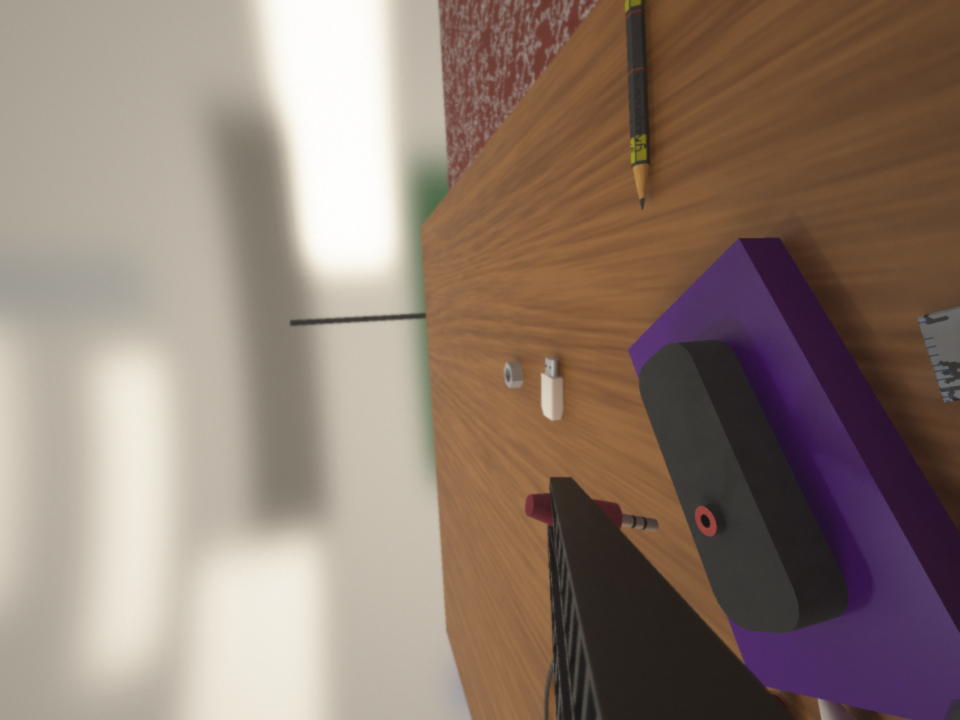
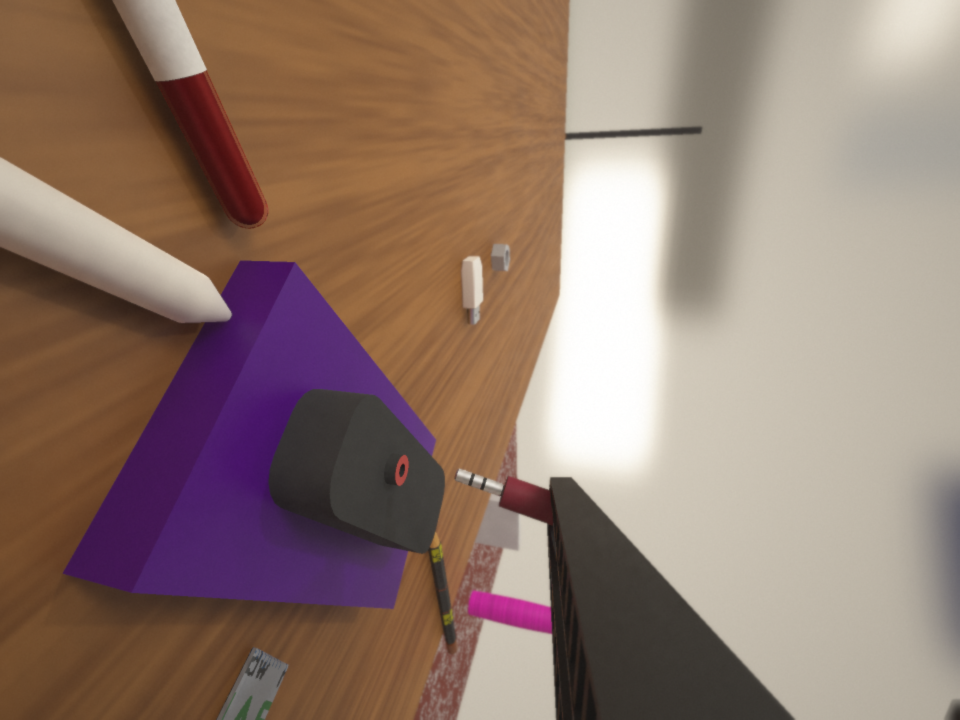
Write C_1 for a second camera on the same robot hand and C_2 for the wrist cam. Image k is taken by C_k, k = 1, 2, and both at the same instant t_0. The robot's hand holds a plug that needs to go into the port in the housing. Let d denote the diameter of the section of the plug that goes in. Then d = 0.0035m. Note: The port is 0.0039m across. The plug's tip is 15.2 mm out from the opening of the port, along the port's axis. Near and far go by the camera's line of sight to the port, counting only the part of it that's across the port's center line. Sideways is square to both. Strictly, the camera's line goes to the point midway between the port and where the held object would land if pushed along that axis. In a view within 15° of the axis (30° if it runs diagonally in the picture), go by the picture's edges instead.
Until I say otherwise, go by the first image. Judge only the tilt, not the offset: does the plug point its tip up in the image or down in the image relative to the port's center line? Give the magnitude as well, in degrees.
16.0° down
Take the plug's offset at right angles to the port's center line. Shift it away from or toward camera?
Toward
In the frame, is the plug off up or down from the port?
up
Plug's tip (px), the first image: (655, 525)
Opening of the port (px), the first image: (705, 521)
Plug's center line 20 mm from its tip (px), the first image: (594, 515)
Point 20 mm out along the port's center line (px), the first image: (646, 533)
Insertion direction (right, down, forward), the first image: [0.96, -0.08, 0.26]
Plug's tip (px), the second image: (455, 474)
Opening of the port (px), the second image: (402, 470)
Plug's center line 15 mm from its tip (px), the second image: (506, 492)
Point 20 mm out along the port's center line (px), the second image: (469, 480)
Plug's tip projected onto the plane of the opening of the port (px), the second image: (405, 466)
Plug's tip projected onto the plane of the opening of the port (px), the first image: (699, 516)
